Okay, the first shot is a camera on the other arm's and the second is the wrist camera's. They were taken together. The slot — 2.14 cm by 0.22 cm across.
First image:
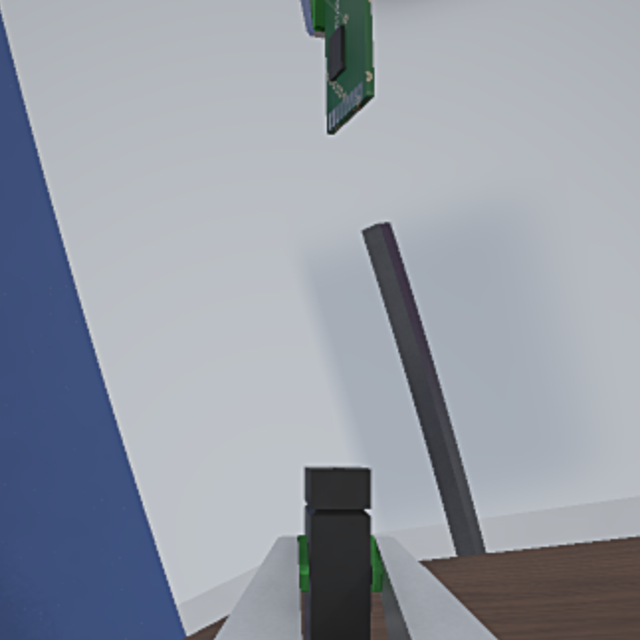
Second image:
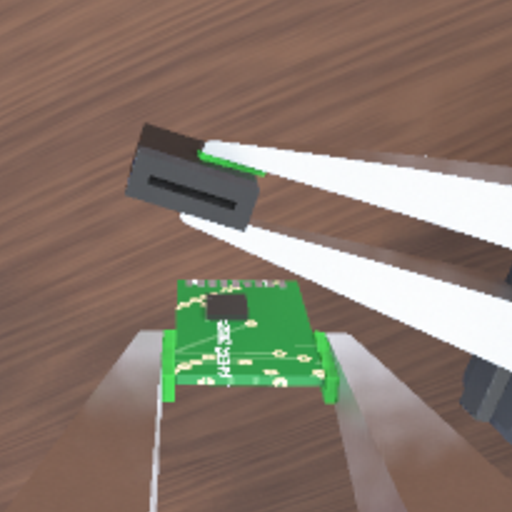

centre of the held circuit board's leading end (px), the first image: (349, 117)
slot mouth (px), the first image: (335, 467)
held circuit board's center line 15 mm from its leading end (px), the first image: (347, 49)
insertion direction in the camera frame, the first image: [0.00, 1.00, 0.09]
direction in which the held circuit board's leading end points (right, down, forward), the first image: [0.00, 1.00, 0.09]
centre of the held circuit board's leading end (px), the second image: (237, 284)
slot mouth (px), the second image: (192, 193)
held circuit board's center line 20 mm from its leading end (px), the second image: (242, 325)
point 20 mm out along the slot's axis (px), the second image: (192, 215)
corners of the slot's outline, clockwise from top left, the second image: (149, 175), (236, 202), (233, 210), (147, 183)
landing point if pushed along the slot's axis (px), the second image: (224, 190)
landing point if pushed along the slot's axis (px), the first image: (353, 467)
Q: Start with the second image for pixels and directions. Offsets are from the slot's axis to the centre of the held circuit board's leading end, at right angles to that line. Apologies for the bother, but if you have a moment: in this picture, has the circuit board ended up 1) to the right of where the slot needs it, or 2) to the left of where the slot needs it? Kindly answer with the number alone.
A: 1
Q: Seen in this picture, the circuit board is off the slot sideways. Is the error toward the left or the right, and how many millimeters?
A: Toward the right, 8 mm
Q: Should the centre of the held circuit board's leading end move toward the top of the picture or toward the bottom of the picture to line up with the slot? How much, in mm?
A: 0 mm
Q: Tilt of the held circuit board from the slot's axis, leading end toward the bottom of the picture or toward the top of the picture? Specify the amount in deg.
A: 0 deg
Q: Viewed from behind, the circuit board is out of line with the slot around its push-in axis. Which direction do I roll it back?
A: Clockwise
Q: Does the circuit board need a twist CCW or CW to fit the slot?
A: It needs a 17° twist CW.
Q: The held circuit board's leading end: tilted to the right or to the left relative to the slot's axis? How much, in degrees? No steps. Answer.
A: 0 deg
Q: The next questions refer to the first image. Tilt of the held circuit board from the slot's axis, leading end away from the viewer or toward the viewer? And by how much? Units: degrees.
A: 0 deg
